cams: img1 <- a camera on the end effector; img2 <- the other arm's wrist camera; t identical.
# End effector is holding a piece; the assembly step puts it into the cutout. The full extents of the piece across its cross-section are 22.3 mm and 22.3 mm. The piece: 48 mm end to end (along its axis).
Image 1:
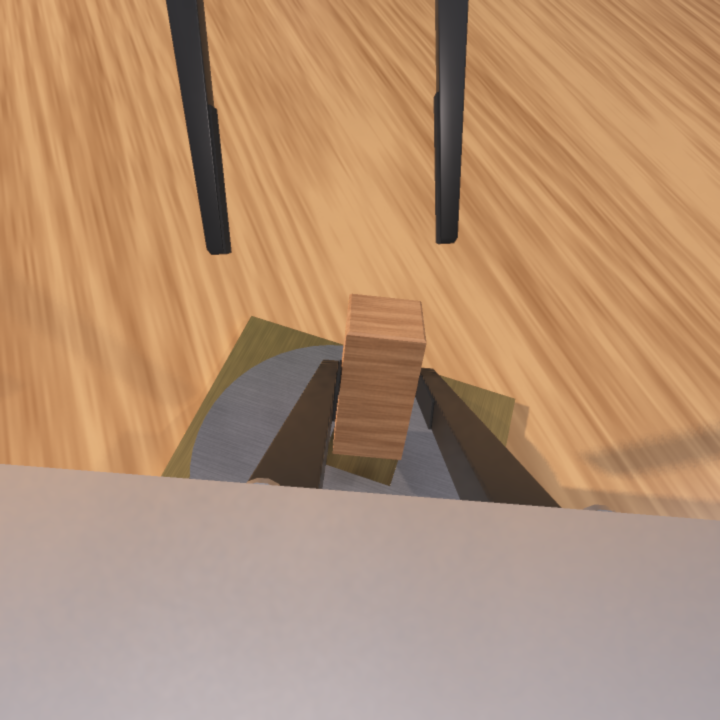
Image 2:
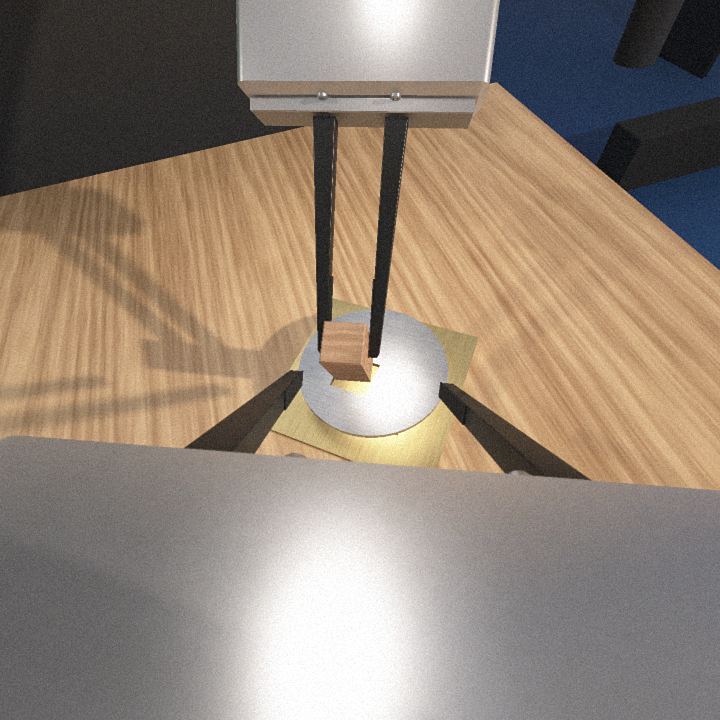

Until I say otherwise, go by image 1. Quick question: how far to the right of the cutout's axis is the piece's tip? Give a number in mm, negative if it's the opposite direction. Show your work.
Leading end at x=367, y=434, cutout at x=366, y=442
Gap along the axis ≈ 10.1 mm
Pushed straight in, it lands at x=364, y=447
Its miss has a component of 0.6 px to the left
Scale that way ≈ 2.82 px/mm
Offset = 0.6 / 2.82 = 0.2 mm
Answer: -0.2
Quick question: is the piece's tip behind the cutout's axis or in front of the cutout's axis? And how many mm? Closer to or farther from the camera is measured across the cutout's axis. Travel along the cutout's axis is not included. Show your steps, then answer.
Image 1: leading end at x=367, y=434, cutout at x=366, y=442
Image 2: leading end at x=355, y=364, cutout at x=355, y=374
Let g be the gap along the axis, d the offset away from image 1's camera, and s the offset to the right in image 1
s ≈ -0.2 mm
In image 1 it looks 2.8 mm out along the axis: 0.44 g + 0.9 d = 2.8
In image 2 it looks 6.7 mm out along the axis: 0.53 g - 0.79 d + 0.33 s = 6.7
Solving: g = 10.1 mm, d = -1.8 mm
Answer: in front, 1.8 mm
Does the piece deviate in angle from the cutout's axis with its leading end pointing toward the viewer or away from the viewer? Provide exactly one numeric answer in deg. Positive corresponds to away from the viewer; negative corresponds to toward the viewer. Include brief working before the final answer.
If it were straight, the piece would be seen about 27° from end-on
It's seen about 47° from end-on
Its top leans 47 - 27 = 20° away from the viewer, so its leading end points toward the viewer
Answer: -20
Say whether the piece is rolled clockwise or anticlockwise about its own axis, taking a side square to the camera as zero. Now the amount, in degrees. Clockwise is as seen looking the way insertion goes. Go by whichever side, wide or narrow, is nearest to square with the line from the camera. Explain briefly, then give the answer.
Across its leading end, its midline runs from x=336, y=431 to x=397, y=437
Square to the camera, that would run from x=336, y=429 to x=397, y=439
So it's rolled about 6° anticlockwise
Answer: anticlockwise, 6°
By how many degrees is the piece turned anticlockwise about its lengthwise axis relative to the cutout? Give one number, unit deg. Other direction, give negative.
15
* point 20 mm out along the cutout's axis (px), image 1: x=371, y=416
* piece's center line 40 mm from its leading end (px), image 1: x=382, y=337
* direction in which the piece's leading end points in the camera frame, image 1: [-0.11, 0.80, 0.59]
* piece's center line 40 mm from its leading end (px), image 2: x=345, y=346
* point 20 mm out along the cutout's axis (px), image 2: x=352, y=357
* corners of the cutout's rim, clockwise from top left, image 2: x=345, y=354, x=380, y=365, x=365, y=396, x=329, y=384
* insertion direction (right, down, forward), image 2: [0.07, 0.52, 0.85]
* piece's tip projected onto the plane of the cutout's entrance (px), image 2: x=356, y=372
